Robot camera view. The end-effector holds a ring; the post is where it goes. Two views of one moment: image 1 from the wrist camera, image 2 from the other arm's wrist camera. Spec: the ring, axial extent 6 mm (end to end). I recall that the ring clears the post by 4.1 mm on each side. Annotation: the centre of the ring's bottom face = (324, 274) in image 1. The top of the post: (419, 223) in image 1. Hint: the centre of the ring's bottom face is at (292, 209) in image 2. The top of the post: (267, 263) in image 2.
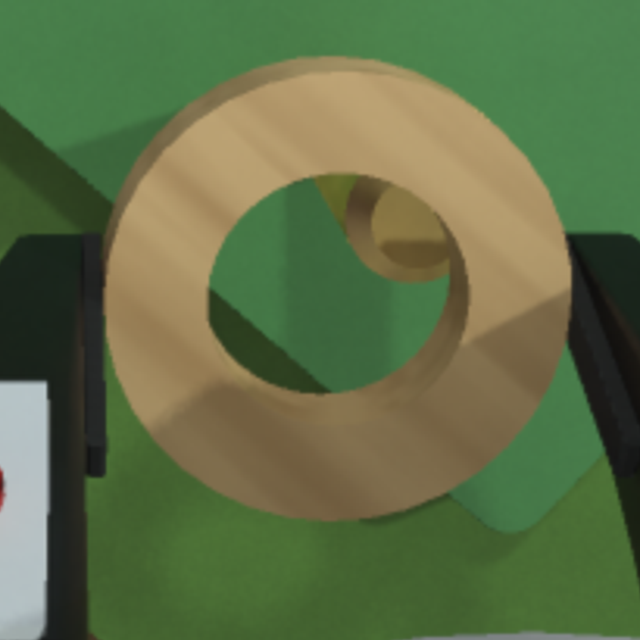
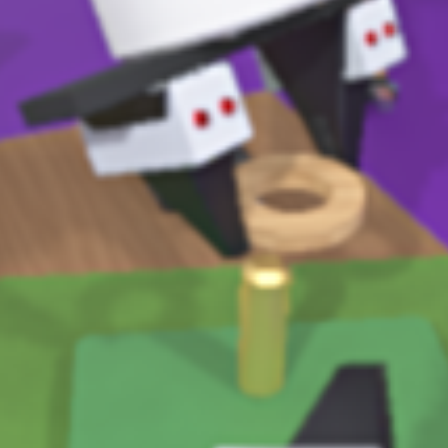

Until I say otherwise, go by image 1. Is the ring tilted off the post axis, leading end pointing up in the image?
Yes
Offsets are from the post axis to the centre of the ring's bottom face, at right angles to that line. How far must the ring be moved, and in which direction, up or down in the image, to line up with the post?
1.0 mm up
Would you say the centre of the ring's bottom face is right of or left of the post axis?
Left
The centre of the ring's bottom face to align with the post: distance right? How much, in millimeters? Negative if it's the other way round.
10.1
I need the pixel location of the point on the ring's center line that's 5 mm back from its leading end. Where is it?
(336, 297)
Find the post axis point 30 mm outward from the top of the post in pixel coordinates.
(515, 352)
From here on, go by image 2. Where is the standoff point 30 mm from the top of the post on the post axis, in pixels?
(272, 161)
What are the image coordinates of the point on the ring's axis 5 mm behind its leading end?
(292, 192)
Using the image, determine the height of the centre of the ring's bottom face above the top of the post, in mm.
11.1
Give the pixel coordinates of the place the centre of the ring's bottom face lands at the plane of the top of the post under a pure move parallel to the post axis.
(289, 244)
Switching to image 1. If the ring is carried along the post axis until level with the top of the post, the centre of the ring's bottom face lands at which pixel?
(304, 233)
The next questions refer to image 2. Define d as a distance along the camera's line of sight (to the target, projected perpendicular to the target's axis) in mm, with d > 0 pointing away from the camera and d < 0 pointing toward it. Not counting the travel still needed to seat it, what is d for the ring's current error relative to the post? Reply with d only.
8.6
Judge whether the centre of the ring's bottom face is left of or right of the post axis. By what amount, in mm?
5.5 mm right
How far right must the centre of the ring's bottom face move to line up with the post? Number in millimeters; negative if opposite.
-5.5
